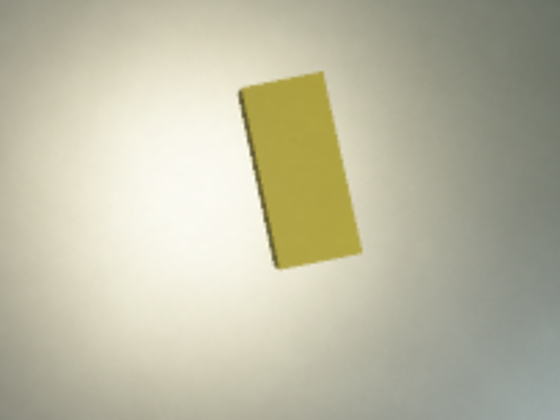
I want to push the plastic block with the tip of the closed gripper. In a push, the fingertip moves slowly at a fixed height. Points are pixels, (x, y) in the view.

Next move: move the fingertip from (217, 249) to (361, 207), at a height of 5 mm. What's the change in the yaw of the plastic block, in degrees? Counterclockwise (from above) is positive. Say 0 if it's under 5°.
56
